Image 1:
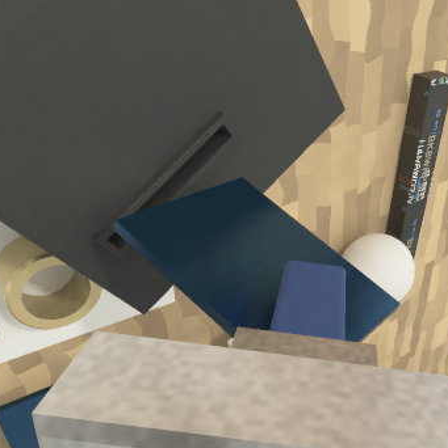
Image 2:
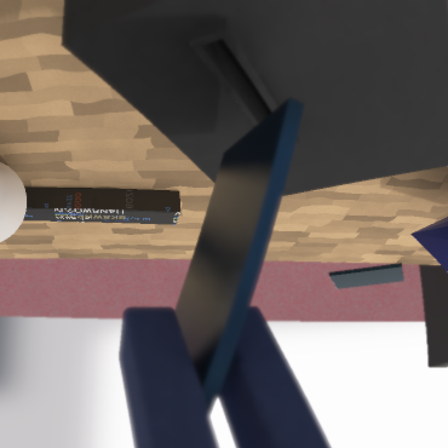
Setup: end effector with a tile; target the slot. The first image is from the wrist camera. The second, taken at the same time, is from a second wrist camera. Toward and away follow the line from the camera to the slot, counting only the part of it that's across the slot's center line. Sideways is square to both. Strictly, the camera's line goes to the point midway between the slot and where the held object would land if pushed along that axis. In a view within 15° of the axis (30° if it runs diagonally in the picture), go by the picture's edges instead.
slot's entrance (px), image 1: (171,186)
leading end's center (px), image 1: (184,200)
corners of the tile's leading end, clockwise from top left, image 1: (114,219), (241,176), (239,185), (113,229)
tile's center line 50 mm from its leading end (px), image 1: (323,317)
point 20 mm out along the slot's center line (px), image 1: (206,216)
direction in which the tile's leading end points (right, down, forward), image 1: [-0.74, -0.62, 0.24]
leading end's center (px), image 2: (257,131)
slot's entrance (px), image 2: (253,100)
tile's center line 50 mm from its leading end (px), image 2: (190,350)
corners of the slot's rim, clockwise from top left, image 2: (200,45), (222,38), (291,142), (274,146)
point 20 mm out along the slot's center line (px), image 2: (262,177)
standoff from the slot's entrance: 9 mm
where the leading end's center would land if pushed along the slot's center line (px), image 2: (253,98)
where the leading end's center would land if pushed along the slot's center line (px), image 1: (169,187)
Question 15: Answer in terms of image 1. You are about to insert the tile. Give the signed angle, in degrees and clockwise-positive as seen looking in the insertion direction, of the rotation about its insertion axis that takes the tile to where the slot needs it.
-41°
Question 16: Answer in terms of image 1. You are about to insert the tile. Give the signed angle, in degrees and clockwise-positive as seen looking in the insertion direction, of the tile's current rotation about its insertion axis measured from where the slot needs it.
+41°
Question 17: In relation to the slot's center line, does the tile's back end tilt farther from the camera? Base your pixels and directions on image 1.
yes
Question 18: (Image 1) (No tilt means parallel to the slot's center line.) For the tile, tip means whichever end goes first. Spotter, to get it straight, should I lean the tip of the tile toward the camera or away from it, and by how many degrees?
Away from the camera, 22°
